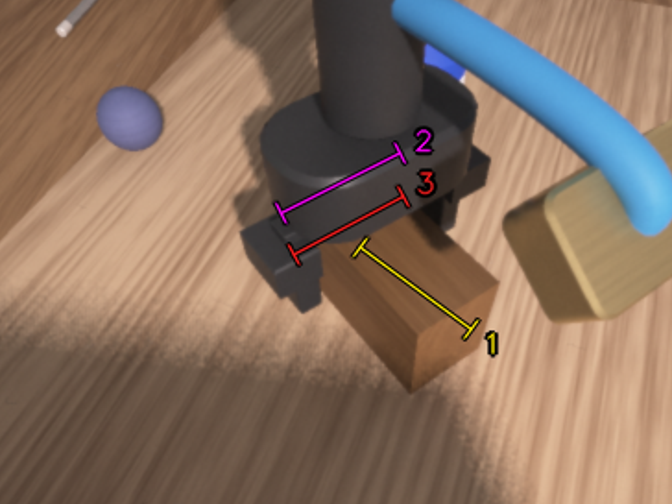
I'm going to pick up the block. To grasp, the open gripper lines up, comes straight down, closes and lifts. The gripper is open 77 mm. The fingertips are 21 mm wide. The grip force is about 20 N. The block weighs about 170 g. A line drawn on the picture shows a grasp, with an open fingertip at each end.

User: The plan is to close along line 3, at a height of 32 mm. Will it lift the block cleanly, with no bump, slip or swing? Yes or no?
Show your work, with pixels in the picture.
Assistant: Open fingertips: (293, 254) and (403, 196)
Way in: clear.
The fingers overlap it by 28 mm from their tips.
Width at the pads: 49 mm
Once gripped, the pads press on it head-on.
Weight: about 170 g
Center of mass: (393, 281), 45 mm horizontally from the middle of where it's gripped
The pads can hold that.
Answer: Yes
